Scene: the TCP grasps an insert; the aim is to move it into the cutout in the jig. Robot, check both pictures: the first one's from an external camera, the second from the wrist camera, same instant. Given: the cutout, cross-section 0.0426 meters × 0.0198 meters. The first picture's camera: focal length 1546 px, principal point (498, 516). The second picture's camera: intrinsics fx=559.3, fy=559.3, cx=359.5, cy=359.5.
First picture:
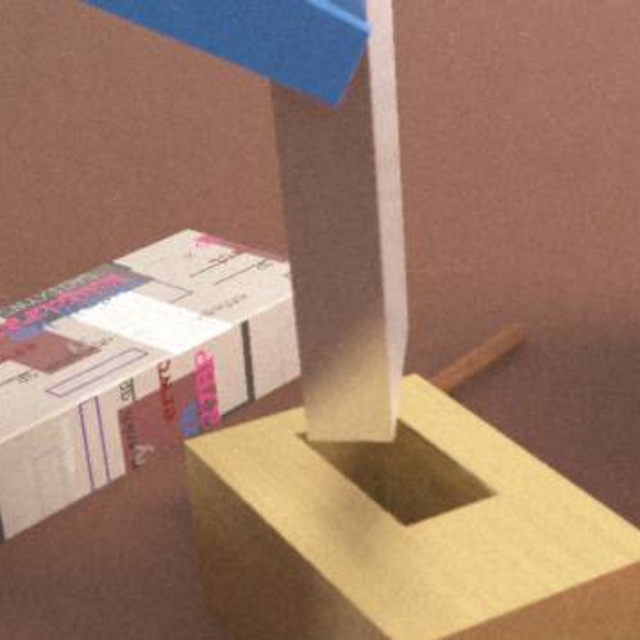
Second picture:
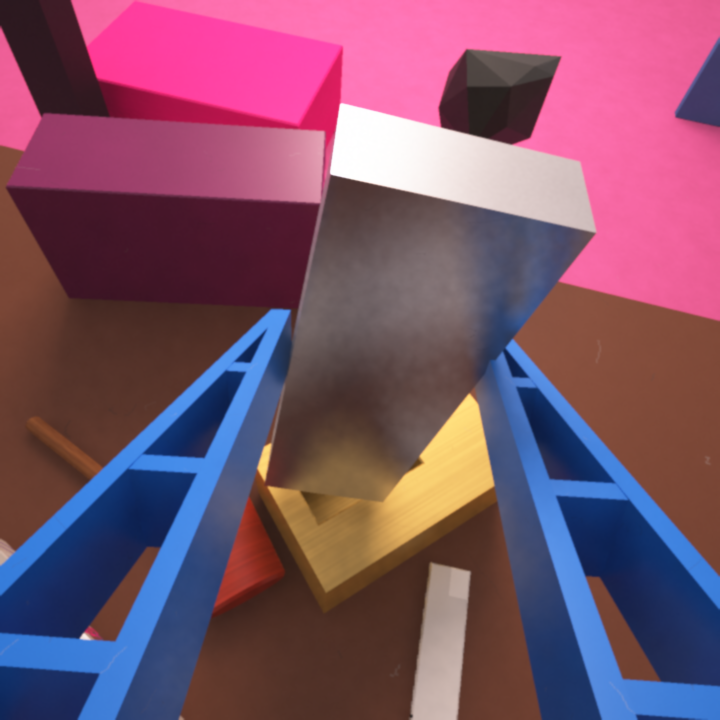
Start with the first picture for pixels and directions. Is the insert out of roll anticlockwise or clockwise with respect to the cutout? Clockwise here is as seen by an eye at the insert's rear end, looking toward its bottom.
Clockwise
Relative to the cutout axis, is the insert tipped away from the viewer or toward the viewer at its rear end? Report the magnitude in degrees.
8 degrees toward
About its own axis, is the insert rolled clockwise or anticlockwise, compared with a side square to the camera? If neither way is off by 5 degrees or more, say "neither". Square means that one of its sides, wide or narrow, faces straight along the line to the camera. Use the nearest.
Clockwise
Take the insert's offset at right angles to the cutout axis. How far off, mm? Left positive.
5.4 mm
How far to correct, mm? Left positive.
-5.4 mm
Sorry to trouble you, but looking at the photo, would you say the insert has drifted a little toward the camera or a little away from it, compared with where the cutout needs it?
away
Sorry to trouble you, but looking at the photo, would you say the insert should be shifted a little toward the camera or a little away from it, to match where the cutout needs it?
toward
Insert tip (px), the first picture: (360, 380)
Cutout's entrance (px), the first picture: (392, 461)
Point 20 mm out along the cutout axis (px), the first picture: (388, 368)
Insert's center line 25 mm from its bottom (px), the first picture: (351, 269)
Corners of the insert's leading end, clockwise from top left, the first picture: (330, 326), (408, 327), (393, 441), (307, 440)
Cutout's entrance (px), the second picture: (357, 468)
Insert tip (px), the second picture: (326, 470)
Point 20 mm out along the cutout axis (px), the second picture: (361, 445)
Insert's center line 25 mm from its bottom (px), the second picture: (341, 440)
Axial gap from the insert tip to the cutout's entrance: 12.0 mm
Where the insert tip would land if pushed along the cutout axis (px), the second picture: (326, 484)
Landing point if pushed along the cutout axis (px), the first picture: (363, 435)
